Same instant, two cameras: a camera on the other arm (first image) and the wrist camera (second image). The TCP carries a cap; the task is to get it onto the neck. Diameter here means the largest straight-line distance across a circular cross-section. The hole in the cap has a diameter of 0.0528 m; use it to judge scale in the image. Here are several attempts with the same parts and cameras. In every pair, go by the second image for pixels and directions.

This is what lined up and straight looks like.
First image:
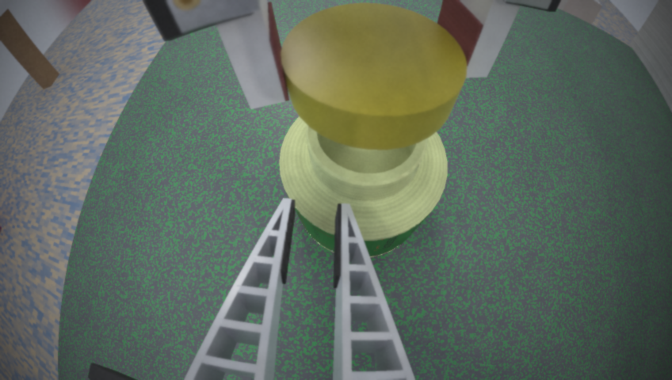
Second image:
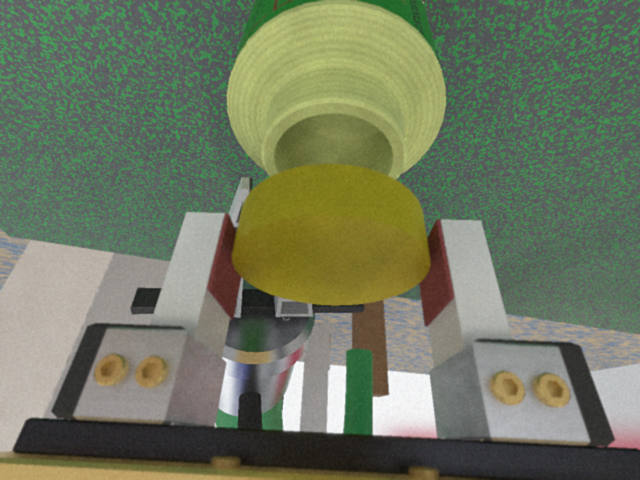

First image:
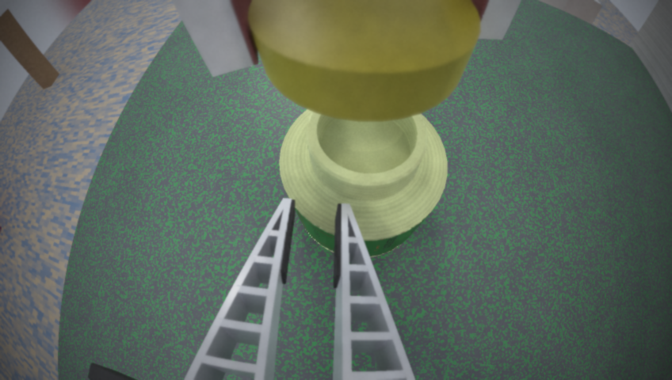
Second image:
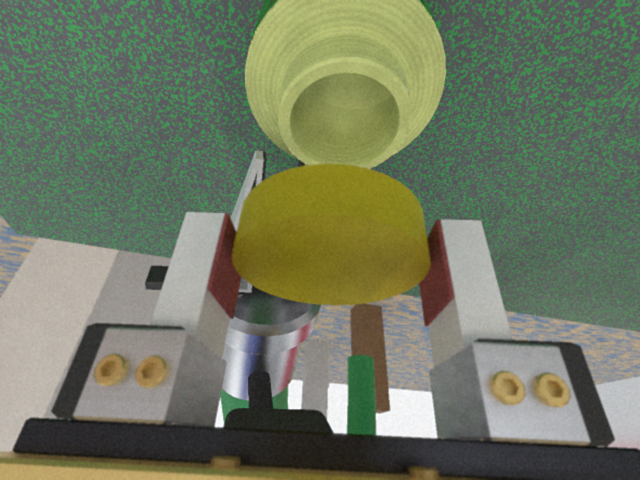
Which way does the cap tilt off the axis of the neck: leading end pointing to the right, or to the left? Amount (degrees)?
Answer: Right, 1.1 degrees

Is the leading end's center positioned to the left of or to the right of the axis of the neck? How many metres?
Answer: Left, 0.0048 m

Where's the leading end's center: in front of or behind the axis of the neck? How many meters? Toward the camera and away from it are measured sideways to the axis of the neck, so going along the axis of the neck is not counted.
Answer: Behind, 0.0028 m

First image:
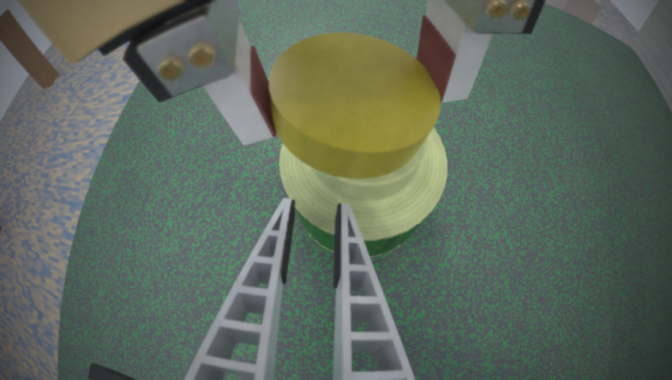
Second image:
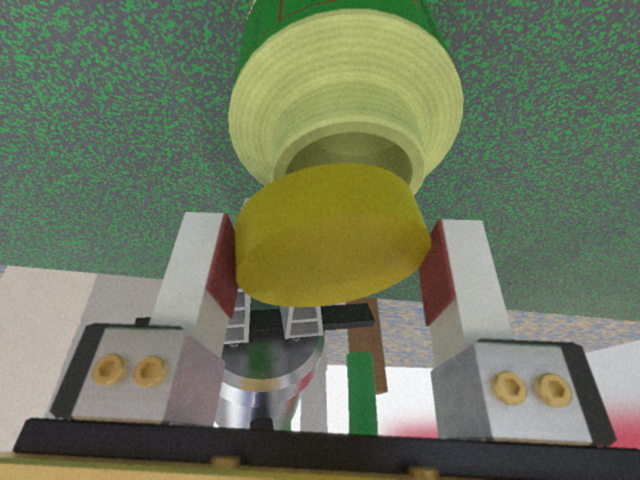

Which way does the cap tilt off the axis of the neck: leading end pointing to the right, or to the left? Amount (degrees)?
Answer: Left, 8.2 degrees

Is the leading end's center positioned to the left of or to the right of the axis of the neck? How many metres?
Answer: Left, 0.0080 m

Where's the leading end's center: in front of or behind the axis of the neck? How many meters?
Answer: Behind, 0.0017 m
